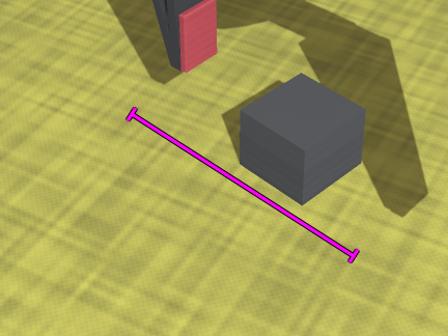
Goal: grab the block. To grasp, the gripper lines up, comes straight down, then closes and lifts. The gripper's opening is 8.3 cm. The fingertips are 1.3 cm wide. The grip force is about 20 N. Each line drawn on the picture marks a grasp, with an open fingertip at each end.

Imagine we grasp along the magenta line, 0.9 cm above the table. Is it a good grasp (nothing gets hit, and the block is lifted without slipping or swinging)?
No
